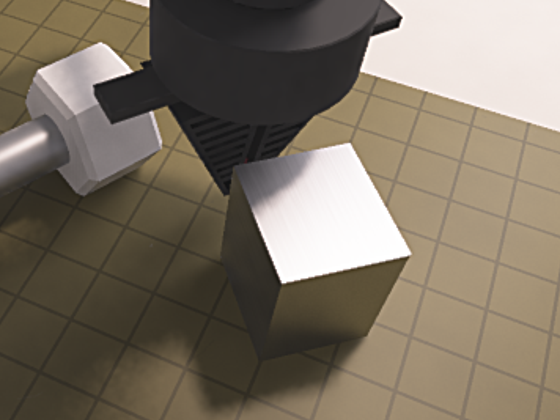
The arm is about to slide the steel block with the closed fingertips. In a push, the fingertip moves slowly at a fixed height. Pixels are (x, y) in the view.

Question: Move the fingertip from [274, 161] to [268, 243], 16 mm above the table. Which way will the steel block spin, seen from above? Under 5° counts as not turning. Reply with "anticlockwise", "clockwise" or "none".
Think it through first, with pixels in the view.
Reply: In the view, it goes mostly down.
The center of mass is at [303, 255]. Projected to the push's height, it's at [297, 275].
The push's line passes left of the center of mass.
Pushing down, left of the center of mass, turns it counterclockwise.
Answer: anticlockwise
